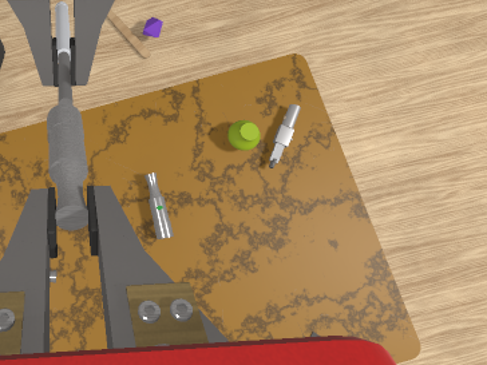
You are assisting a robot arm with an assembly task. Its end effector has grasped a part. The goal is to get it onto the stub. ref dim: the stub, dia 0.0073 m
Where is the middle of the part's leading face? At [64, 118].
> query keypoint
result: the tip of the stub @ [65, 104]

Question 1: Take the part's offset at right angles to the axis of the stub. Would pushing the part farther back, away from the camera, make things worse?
Yes

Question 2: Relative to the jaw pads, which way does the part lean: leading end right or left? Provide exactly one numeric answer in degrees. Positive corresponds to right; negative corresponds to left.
-1

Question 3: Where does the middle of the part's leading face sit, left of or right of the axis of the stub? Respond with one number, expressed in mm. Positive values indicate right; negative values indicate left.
-1

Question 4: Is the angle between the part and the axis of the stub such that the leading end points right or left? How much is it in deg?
left, 1 degree
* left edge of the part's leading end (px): [47, 119]
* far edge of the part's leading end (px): [64, 133]
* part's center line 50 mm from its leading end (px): [69, 188]
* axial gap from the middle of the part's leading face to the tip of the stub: 11 mm
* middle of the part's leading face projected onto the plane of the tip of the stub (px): [63, 107]
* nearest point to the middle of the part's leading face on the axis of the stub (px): [66, 116]
